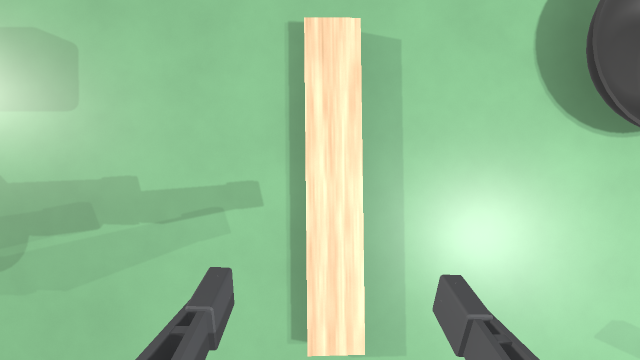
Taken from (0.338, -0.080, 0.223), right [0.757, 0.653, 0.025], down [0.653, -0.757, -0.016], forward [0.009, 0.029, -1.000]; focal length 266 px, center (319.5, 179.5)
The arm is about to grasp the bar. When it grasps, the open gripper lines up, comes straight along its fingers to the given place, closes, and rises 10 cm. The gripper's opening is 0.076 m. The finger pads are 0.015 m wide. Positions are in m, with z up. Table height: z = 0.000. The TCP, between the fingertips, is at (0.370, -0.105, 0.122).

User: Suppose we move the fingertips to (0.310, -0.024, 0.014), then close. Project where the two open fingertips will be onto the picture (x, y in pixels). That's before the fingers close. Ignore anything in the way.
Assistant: (285, 105) and (381, 110)

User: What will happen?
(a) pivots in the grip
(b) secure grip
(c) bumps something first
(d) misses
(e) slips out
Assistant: b

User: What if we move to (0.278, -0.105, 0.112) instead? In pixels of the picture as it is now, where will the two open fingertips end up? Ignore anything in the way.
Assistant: (70, 130) and (257, 139)
